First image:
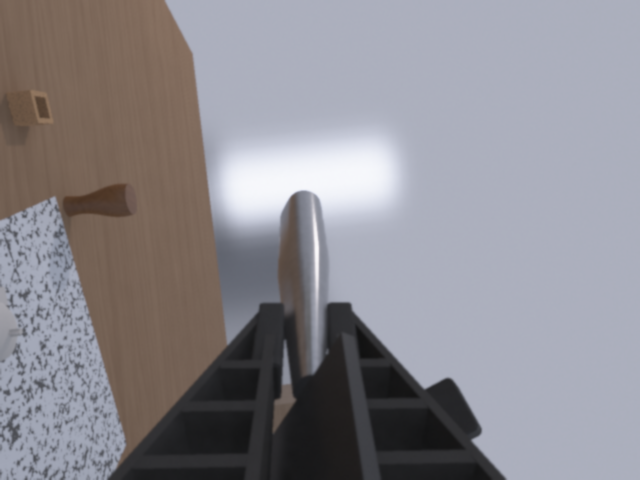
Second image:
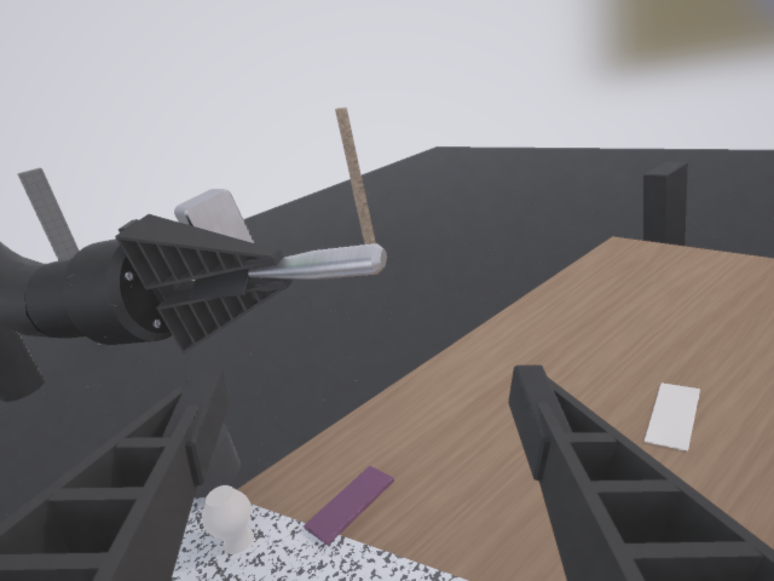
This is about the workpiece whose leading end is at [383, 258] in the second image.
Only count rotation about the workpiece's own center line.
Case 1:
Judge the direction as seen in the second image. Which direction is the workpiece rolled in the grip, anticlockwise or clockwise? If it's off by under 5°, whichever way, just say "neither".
Anticlockwise

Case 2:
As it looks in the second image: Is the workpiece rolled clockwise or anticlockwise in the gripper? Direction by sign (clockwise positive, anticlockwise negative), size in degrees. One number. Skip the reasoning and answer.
-27

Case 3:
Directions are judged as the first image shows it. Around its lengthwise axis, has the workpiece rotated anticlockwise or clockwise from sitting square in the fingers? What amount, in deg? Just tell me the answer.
Clockwise, 27°

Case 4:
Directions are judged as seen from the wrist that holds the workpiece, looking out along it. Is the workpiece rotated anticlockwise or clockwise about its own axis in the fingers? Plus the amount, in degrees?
Clockwise, 27°
